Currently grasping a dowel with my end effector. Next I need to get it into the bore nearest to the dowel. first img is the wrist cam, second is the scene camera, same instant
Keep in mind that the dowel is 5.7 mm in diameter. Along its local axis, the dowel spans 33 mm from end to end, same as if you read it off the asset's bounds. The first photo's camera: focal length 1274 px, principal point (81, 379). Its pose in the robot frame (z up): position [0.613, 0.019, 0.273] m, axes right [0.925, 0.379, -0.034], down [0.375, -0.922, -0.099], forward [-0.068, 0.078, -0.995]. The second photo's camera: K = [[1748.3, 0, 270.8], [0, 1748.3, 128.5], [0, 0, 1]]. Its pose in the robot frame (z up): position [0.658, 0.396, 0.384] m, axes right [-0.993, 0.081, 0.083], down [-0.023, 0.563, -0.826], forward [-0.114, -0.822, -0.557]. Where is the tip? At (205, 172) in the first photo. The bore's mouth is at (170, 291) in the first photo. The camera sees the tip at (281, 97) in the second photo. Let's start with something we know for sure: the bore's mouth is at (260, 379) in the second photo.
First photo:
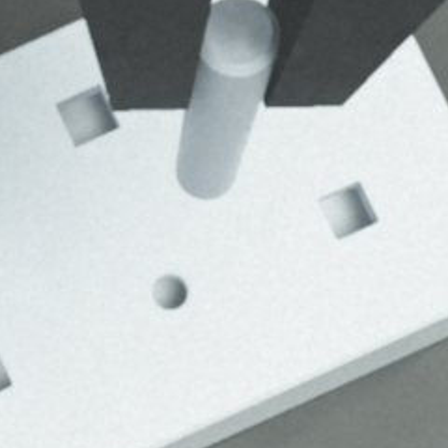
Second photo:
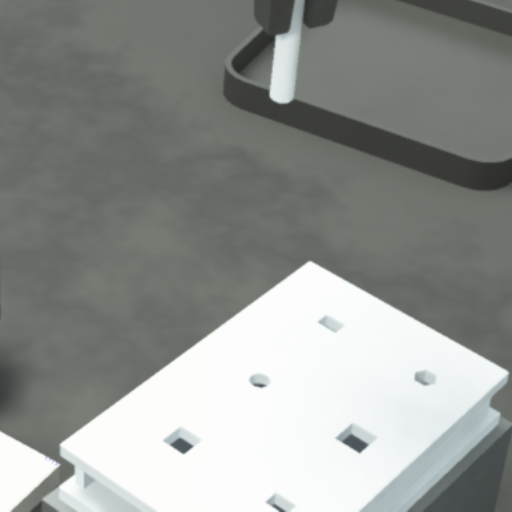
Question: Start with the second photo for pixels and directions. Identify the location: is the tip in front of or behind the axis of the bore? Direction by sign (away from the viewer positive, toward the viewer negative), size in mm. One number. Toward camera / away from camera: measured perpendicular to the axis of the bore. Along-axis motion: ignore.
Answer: 3.1
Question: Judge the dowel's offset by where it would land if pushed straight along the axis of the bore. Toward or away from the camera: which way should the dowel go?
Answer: Toward the camera
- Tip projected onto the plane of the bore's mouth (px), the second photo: (253, 370)
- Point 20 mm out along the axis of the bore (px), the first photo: (174, 268)
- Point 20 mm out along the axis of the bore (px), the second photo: (266, 321)
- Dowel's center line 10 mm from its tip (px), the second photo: (285, 62)
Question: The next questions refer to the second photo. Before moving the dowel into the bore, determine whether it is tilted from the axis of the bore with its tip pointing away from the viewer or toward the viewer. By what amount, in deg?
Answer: 1 deg away
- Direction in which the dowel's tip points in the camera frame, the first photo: [0.03, 0.12, 0.99]
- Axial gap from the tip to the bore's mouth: 86.7 mm
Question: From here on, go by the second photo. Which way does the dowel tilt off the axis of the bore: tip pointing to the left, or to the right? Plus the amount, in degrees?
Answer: 0 deg
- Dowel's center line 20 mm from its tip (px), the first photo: (223, 97)
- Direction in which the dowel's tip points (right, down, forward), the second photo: [-0.09, 0.81, 0.57]
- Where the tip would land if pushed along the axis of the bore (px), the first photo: (171, 314)
